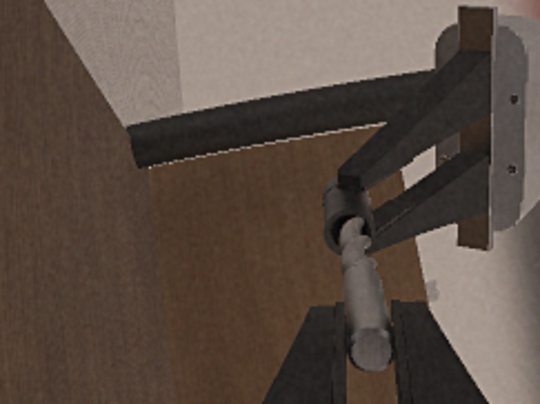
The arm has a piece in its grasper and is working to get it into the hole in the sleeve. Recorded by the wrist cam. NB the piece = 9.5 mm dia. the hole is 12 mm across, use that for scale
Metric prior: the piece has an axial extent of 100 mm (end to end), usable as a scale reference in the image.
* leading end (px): (353, 229)
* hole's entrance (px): (349, 233)
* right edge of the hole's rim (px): (368, 231)
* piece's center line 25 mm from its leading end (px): (356, 250)
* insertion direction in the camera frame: [-0.09, -0.52, 0.85]
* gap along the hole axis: 6 mm
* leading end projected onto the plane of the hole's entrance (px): (352, 222)
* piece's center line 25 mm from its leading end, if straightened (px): (357, 261)

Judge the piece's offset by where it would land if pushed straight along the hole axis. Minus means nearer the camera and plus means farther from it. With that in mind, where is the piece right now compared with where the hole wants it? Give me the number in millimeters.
-4 mm

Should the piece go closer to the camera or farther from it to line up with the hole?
Farther

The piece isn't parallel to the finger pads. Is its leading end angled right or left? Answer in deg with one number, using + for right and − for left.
-2

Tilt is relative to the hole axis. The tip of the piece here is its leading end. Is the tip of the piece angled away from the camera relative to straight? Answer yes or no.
yes
